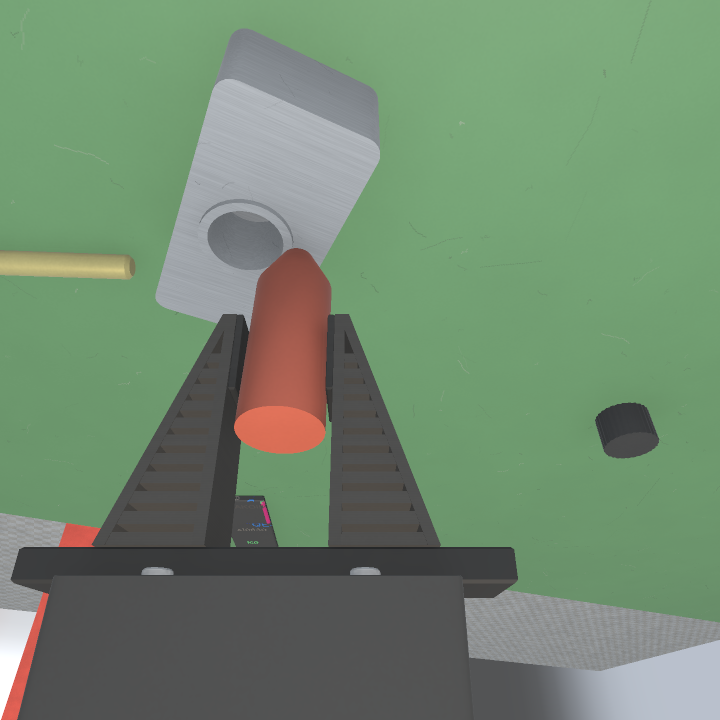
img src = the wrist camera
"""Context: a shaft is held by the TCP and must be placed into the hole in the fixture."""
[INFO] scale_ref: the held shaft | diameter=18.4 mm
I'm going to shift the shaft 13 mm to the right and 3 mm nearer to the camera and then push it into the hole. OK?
Not yet. That move goes the wrong way. Move the shaft 13 mm to the left and 3 mm nearer to the camera. Then slide it straight in.
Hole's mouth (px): [245, 242]
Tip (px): [297, 260]
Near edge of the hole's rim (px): [248, 212]
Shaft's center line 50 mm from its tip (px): [280, 425]
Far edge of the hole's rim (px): [243, 269]
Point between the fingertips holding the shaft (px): [290, 334]
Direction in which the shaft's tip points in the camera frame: [0.00, -0.78, 0.62]
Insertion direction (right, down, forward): [0.00, -0.78, 0.62]
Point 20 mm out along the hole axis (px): [234, 299]
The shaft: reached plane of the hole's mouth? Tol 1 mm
Yes
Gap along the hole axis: 0 mm
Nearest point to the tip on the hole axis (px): [245, 242]
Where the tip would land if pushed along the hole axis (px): [297, 259]
